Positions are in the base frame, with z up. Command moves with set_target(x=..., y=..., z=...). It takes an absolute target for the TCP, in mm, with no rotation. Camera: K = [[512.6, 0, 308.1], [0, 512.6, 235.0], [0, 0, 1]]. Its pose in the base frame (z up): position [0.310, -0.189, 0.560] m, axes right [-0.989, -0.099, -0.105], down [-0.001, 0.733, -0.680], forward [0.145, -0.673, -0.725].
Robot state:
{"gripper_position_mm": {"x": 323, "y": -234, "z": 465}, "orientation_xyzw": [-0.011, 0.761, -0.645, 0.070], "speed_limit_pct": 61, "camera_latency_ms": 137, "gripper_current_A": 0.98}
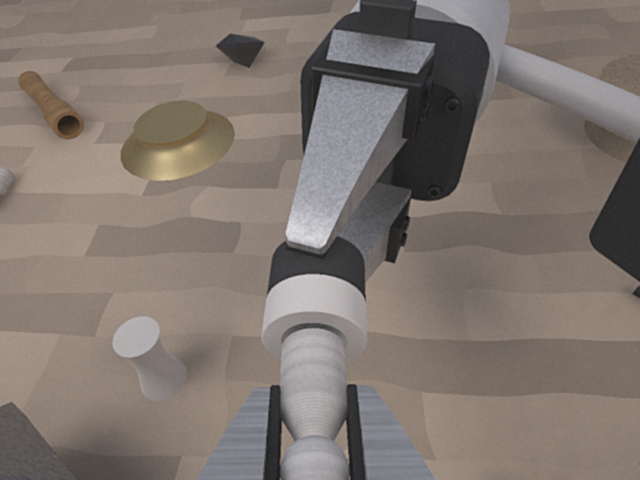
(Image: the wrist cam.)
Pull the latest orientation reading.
[-0.011, 0.761, -0.645, 0.070]
